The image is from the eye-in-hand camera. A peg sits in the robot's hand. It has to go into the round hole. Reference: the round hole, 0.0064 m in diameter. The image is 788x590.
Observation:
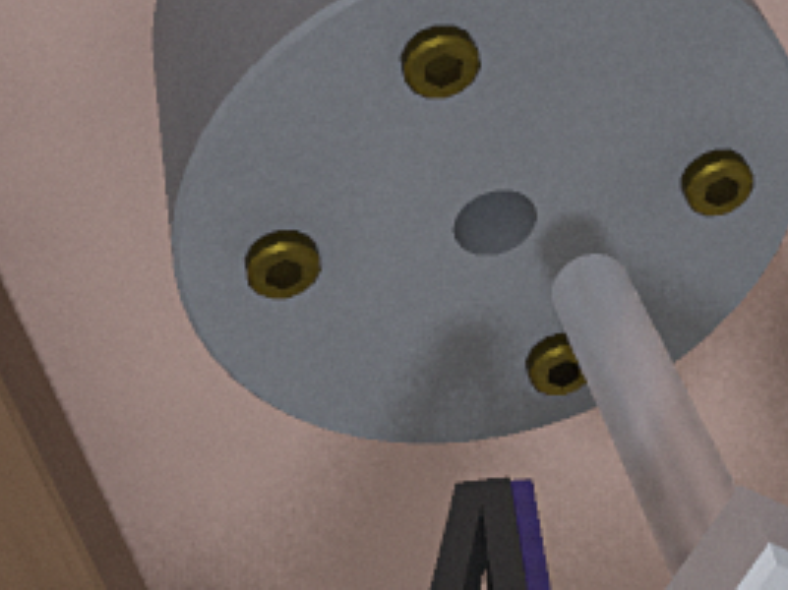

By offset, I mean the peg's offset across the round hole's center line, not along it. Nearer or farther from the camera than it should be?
nearer

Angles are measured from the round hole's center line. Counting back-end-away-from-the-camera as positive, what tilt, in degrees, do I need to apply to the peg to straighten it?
11 degrees

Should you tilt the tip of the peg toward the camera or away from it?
toward

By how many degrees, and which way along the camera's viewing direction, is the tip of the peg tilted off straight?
11° away from the camera

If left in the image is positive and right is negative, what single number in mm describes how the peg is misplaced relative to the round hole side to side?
-4.6 mm
